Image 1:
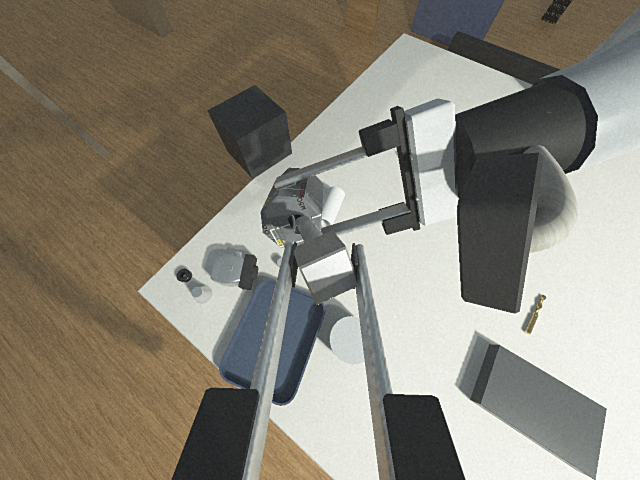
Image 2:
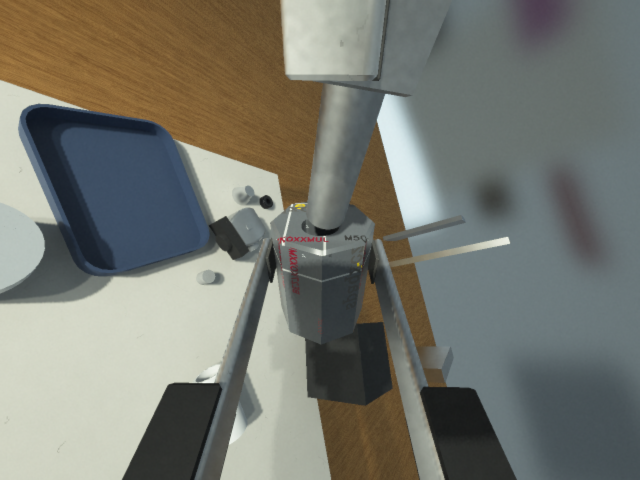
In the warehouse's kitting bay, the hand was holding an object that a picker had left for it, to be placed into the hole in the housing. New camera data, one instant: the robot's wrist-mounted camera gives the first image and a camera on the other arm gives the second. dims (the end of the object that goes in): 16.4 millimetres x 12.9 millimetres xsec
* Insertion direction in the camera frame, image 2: [0.00, 0.82, 0.57]
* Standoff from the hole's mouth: 10.3 mm
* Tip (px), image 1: (304, 226)

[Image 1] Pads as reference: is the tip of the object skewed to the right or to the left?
Left
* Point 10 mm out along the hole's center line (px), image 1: (295, 231)
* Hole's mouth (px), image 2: (320, 225)

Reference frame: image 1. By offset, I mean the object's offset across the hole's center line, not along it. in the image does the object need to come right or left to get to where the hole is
left

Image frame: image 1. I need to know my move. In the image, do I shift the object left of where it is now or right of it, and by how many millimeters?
Left of it, 5.3 mm
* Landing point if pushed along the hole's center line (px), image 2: (325, 234)
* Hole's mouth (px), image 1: (297, 224)
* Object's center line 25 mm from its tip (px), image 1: (310, 238)
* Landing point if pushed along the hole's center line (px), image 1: (305, 219)
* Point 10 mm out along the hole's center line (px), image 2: (320, 206)
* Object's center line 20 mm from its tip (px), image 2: (334, 176)
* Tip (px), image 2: (325, 214)
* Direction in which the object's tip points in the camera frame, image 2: [-0.13, 0.59, 0.80]
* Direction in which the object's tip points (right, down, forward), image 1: [-0.22, -0.36, 0.91]

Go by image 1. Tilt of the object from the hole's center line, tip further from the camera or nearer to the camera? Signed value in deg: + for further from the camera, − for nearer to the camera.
17

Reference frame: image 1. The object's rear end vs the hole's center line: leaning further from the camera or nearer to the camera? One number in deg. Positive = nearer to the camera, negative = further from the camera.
17

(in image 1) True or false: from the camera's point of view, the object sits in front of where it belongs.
True

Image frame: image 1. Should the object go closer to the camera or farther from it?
Farther

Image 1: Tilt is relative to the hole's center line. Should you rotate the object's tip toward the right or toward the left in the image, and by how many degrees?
Toward the right, 12°

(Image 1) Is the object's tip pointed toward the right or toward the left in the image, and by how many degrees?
Toward the left, 12°

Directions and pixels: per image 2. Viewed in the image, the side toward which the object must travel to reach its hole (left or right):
Left

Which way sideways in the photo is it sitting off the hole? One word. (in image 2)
right

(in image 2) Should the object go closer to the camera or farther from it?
Farther
